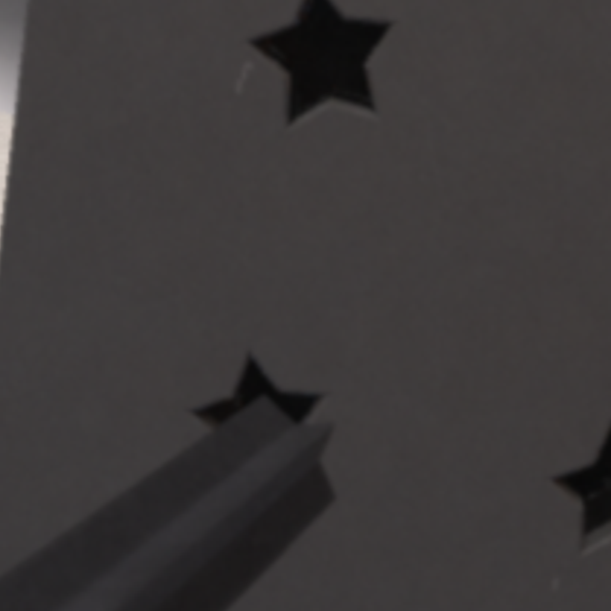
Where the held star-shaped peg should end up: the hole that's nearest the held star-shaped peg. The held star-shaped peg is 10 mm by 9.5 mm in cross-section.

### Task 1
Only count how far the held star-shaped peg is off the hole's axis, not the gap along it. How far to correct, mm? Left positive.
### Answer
3.6 mm
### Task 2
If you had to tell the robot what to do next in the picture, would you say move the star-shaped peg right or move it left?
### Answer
I'd say move it left.
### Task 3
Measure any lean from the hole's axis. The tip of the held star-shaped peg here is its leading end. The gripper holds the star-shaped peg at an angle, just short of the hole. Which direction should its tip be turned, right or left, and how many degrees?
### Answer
Left, 11.7 degrees
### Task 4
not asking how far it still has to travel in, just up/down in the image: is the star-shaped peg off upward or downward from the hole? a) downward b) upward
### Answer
b
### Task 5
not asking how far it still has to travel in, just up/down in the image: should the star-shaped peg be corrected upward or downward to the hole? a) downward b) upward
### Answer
a
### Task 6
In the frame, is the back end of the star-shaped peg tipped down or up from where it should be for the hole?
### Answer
up
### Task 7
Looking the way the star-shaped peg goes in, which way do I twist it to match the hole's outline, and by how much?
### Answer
Clockwise, 10.9°
